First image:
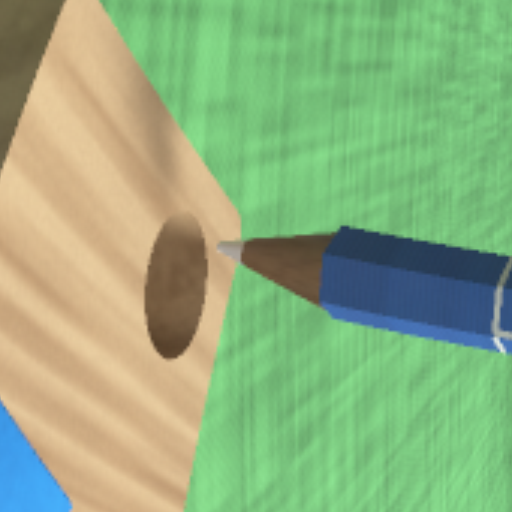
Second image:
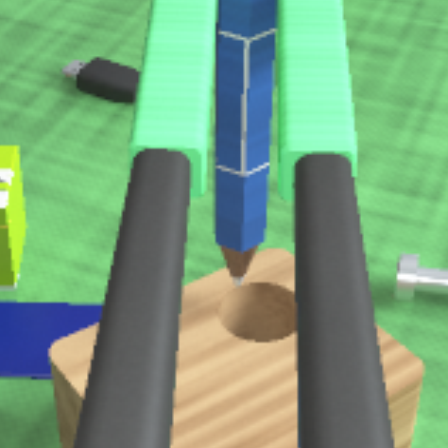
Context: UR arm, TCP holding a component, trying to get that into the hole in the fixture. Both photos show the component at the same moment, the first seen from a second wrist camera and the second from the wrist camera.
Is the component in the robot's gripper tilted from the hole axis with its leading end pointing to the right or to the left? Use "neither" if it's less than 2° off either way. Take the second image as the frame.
neither
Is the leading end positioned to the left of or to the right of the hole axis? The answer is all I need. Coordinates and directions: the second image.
left
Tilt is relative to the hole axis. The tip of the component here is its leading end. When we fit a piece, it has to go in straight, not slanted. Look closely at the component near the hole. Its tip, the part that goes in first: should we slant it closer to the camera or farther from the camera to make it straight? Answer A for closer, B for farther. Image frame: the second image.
A
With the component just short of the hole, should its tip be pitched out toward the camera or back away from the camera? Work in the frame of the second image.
Out toward the camera
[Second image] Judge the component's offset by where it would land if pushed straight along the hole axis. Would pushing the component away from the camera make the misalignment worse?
Yes
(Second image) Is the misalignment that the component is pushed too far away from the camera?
Yes
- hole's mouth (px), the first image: [177, 285]
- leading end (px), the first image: [219, 246]
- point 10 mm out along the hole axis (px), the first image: [262, 299]
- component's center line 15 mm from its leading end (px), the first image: [347, 274]
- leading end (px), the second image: [237, 285]
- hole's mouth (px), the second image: [261, 311]
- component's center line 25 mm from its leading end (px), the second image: [240, 186]
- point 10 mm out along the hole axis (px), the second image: [263, 271]
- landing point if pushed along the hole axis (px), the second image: [237, 303]
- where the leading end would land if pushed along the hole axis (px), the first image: [179, 239]
